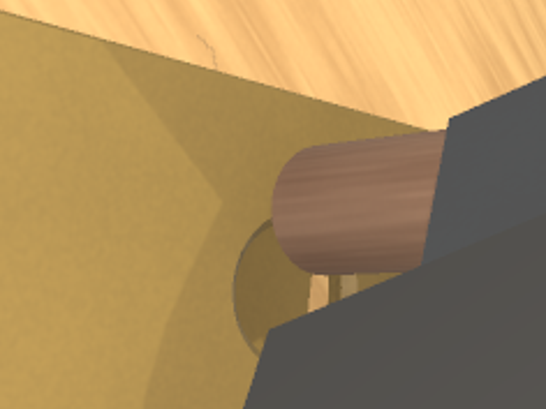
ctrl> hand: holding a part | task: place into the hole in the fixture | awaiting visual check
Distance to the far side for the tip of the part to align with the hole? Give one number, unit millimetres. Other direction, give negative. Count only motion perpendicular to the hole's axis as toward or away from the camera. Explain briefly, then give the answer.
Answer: Tip at [323, 210], hole at [297, 290]
Gap along the axis ≈ 0.3 mm
Pushed straight in, it lands at [321, 210]
Its miss has a component of 26.2 px to the far side
Scale that way ≈ 7.42 px/mm
Offset = 26.2 / 7.42 = 3.5 mm
So: -3.5

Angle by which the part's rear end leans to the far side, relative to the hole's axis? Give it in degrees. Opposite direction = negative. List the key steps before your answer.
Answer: Tip at [323, 210]
10 mm back along its center line: [389, 204]
If it were straight, that would be at [390, 205]
The difference has a component of 0.9 px to the near side
At about 7.21 px/mm, that's 0.9 / 7.21 = 0.1 mm
Its rear end leans asin(0.1 / 10) = 1° that way, so its tip points to the far side
So: -1

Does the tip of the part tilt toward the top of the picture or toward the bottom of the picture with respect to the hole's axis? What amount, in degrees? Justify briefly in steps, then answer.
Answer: Tip at [323, 210]
10 mm back along its center line: [389, 204]
If it were straight, that would be at [390, 205]
The difference has a component of 1.0 px toward the top of the picture
At about 9.88 px/mm, that's 1.0 / 9.88 = 0.1 mm
Its rear end leans asin(0.1 / 10) = 1° that way, so its tip points toward the bottom of the picture
So: Down, 1°

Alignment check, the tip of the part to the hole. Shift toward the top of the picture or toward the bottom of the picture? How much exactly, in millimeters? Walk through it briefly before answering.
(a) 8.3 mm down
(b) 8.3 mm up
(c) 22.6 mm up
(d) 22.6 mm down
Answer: Tip at [323, 210], hole at [297, 290]
Gap along the axis ≈ 0.3 mm
Pushed straight in, it lands at [321, 210]
Its miss has a component of 79.4 px toward the top of the picture
Scale that way ≈ 9.62 px/mm
Offset = 79.4 / 9.62 = 8.3 mm
So: a
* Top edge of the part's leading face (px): [321, 145]
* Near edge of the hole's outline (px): [242, 294]
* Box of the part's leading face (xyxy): [271, 145, 372, 275]
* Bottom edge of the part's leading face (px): [325, 275]
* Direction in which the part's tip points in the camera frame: [-0.79, 0.11, 0.61]
